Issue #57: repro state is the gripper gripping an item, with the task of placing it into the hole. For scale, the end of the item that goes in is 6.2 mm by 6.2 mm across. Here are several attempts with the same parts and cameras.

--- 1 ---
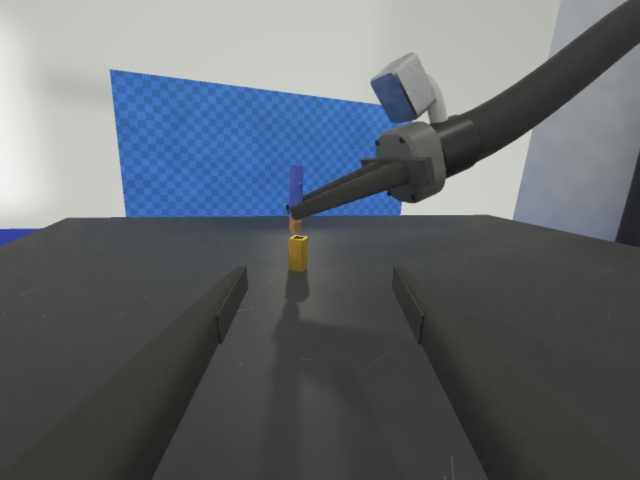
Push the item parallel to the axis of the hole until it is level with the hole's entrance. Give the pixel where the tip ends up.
(294, 236)
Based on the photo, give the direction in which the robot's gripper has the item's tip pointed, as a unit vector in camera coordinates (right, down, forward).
[-0.05, 0.97, 0.26]

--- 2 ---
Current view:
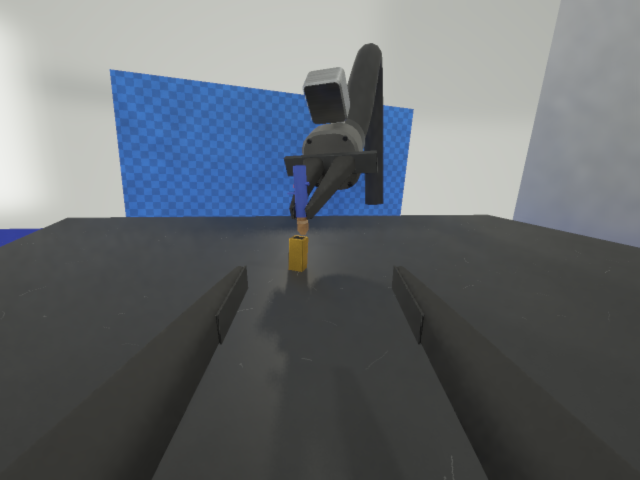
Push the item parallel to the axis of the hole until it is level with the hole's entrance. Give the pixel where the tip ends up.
(303, 238)
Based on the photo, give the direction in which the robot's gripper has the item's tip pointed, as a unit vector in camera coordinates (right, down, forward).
[0.05, 0.97, 0.23]

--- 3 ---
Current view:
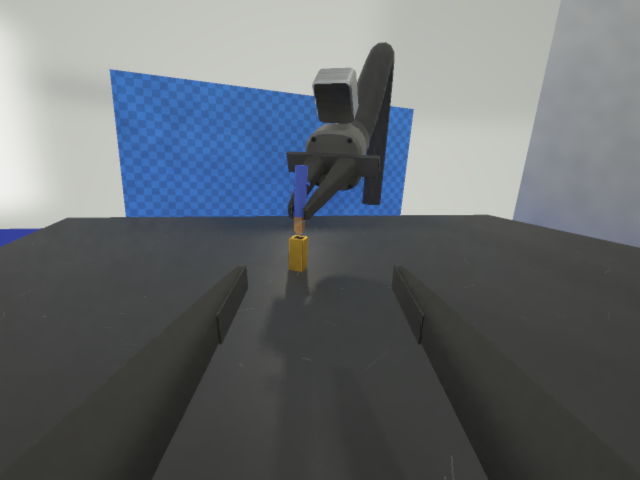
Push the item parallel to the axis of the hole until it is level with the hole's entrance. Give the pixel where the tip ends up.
(298, 237)
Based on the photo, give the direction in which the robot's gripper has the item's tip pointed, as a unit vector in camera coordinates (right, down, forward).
[-0.06, 0.97, 0.25]

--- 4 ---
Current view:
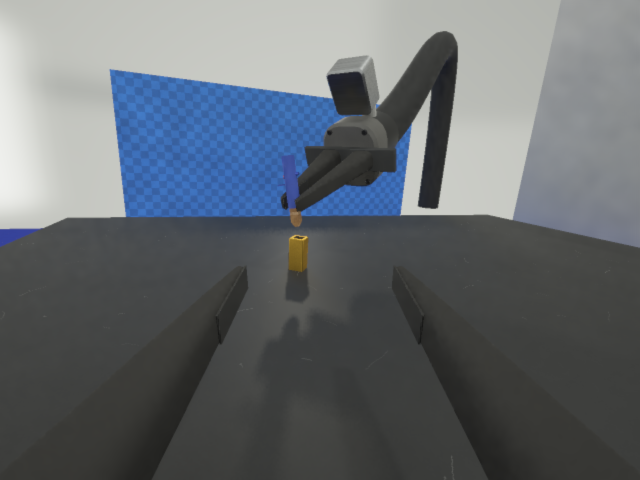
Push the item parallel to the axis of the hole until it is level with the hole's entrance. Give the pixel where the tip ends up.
(296, 238)
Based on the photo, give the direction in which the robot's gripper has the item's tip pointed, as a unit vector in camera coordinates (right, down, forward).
[0.12, 0.98, 0.19]

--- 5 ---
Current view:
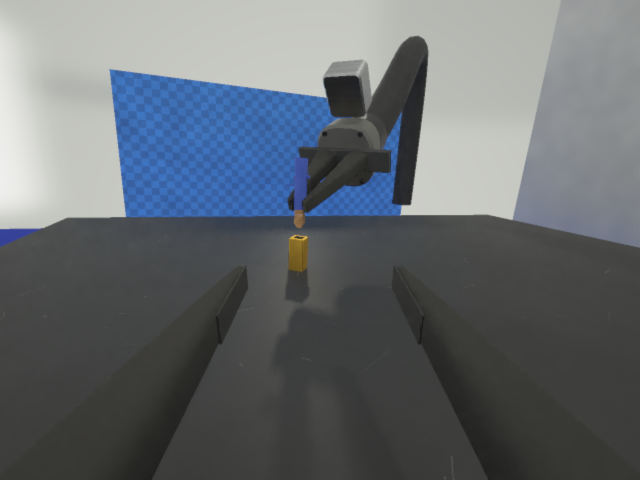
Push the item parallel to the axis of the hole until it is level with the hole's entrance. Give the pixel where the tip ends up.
(298, 237)
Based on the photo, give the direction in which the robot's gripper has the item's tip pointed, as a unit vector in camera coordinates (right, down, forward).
[-0.05, 0.98, 0.20]

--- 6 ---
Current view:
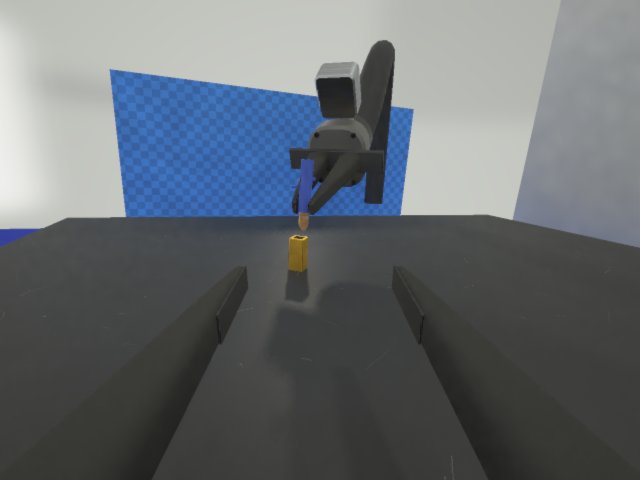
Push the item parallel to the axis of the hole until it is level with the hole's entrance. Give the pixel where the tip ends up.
(302, 238)
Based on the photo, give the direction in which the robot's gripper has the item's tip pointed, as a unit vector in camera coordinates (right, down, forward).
[-0.08, 0.96, 0.27]
